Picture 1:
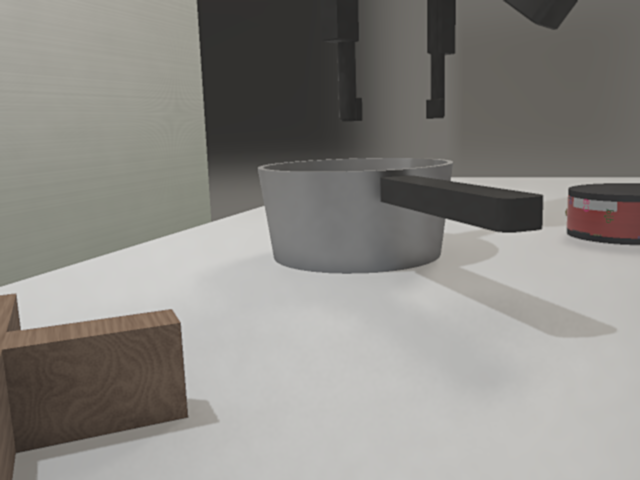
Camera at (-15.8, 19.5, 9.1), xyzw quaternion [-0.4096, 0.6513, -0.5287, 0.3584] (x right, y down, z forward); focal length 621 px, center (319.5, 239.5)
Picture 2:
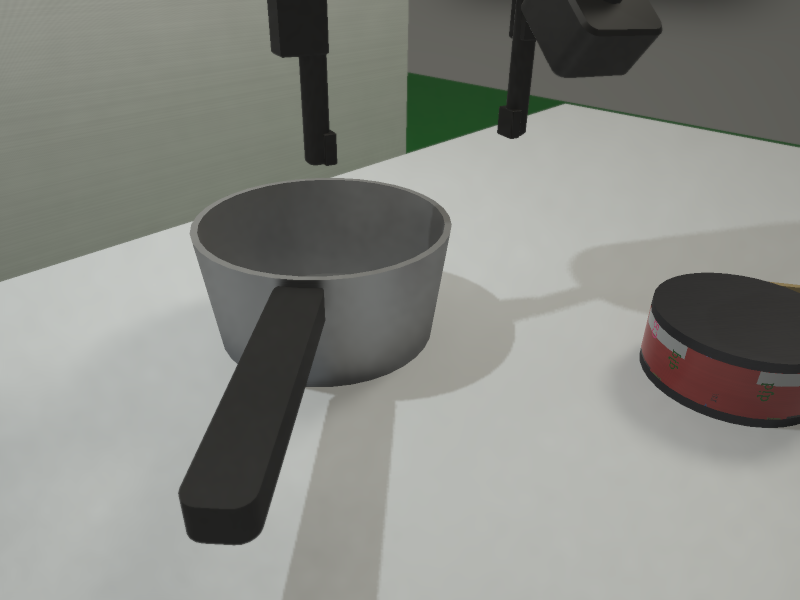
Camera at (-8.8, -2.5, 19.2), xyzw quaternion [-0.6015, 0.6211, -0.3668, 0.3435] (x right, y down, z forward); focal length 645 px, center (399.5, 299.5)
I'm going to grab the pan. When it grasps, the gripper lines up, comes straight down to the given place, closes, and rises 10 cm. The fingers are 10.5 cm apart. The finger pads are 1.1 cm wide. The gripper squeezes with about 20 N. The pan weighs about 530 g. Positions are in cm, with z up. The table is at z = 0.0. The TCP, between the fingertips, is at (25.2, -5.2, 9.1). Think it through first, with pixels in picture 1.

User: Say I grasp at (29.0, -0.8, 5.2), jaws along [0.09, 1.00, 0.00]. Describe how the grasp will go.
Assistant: Open fingertips: (259, 177) and (384, 169)
Their height above the table: 5.2 cm
Way in: clear.
The fingers overlap it by 1.1 cm from their tips.
They meet a corner or a slope.
That's too steep for friction to hold.
Answer: It slips out as the fingers close.
